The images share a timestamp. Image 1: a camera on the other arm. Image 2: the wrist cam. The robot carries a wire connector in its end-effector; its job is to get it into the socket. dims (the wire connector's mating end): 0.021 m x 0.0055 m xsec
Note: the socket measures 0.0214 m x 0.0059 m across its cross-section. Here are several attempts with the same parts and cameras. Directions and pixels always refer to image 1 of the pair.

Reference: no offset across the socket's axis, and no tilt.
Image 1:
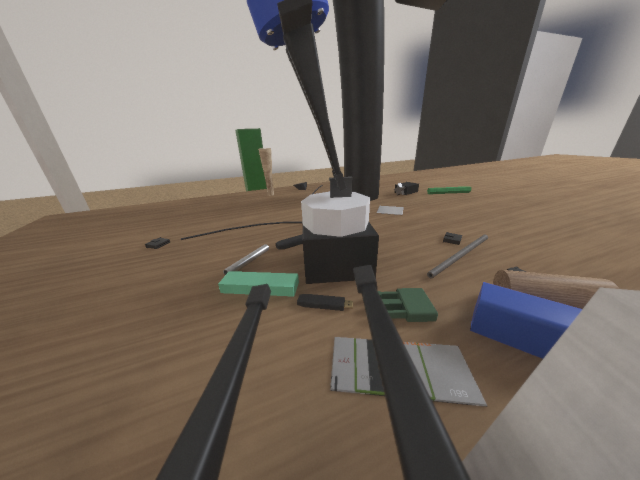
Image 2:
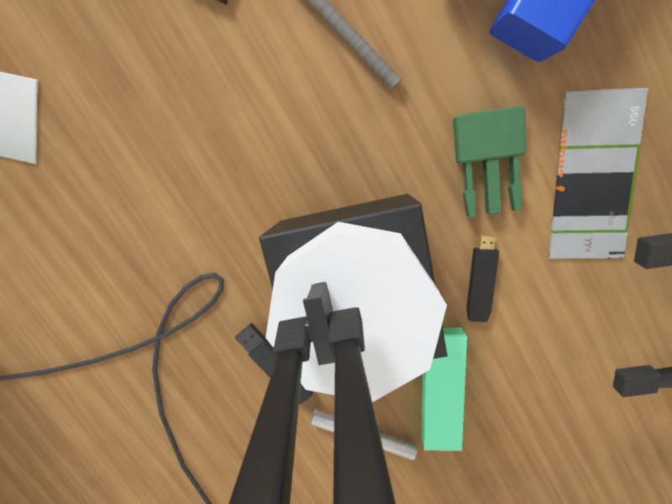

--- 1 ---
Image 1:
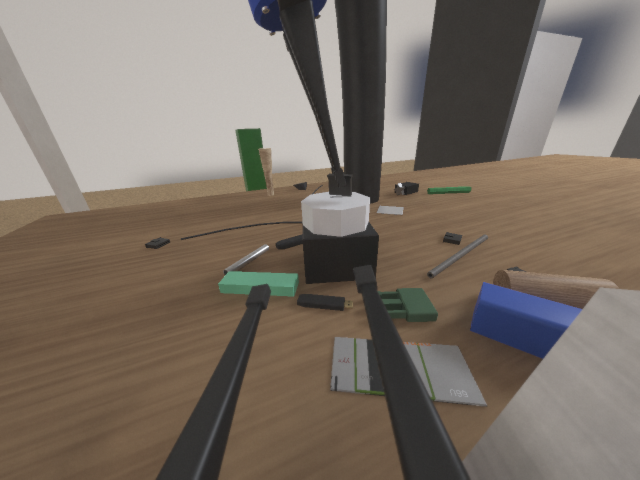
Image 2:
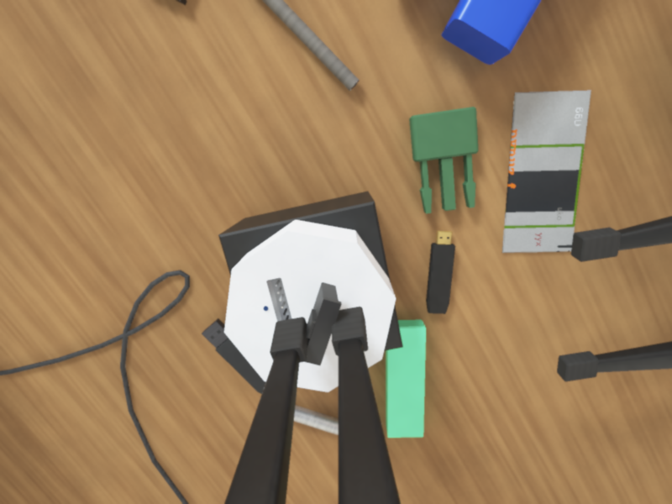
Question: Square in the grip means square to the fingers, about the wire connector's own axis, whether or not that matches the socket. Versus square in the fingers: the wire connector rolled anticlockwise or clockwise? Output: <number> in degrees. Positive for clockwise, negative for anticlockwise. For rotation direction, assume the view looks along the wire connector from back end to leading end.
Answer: 30.3
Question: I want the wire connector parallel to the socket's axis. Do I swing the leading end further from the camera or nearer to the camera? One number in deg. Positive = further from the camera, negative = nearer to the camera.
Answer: -4.8
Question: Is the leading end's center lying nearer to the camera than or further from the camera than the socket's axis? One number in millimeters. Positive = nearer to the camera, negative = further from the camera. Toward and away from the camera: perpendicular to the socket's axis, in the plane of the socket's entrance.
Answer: 15.3
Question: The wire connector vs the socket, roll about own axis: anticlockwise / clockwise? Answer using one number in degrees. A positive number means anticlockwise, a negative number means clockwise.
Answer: -30.0
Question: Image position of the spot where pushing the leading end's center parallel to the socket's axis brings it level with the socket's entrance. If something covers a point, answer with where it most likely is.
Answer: [340, 200]

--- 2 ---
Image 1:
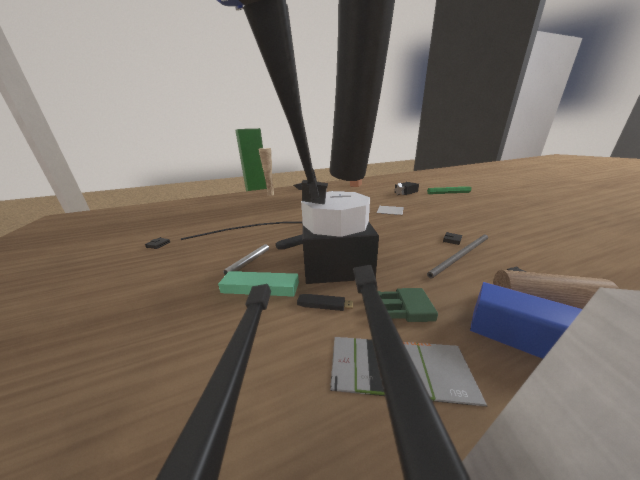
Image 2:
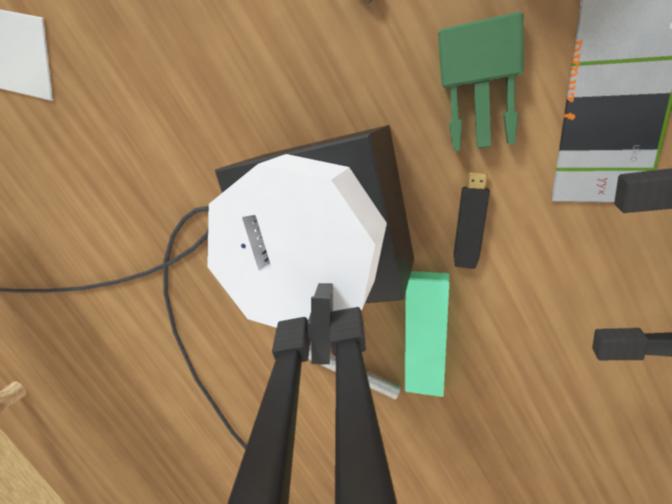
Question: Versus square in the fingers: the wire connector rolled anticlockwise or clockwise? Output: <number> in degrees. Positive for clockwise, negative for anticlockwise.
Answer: 12.9
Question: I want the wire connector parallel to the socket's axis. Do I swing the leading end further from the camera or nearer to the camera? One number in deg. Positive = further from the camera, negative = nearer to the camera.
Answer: -13.2
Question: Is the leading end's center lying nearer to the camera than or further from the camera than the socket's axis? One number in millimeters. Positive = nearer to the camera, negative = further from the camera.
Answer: 22.7
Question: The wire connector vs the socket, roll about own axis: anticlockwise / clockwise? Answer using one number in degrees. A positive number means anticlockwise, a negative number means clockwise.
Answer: -12.9
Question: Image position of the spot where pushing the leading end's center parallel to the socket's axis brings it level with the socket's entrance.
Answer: [313, 203]

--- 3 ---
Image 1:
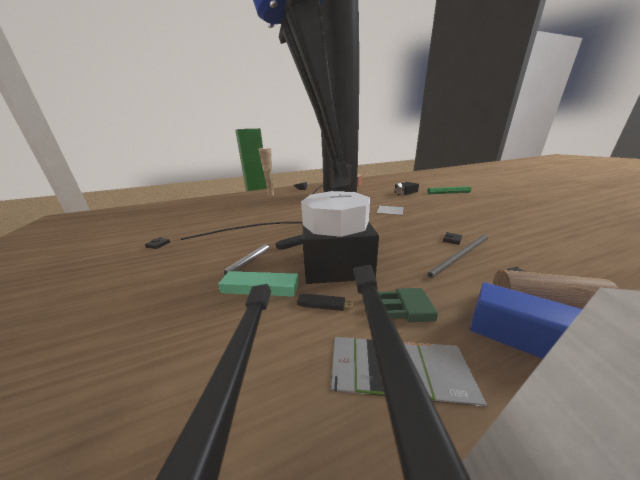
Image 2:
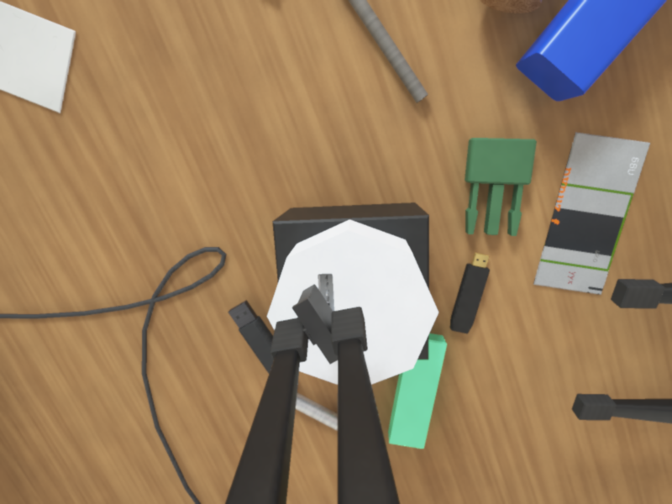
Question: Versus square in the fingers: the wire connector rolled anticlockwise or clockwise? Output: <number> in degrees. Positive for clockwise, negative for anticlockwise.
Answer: -19.7
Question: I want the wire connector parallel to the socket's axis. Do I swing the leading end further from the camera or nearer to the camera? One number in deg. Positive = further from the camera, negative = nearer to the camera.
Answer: 0.0
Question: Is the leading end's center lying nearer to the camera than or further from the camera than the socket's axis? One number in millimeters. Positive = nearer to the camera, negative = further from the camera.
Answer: 0.1
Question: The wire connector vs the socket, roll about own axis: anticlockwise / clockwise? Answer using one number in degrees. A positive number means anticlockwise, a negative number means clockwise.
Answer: 29.2
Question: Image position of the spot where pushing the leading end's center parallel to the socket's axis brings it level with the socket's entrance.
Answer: [340, 196]
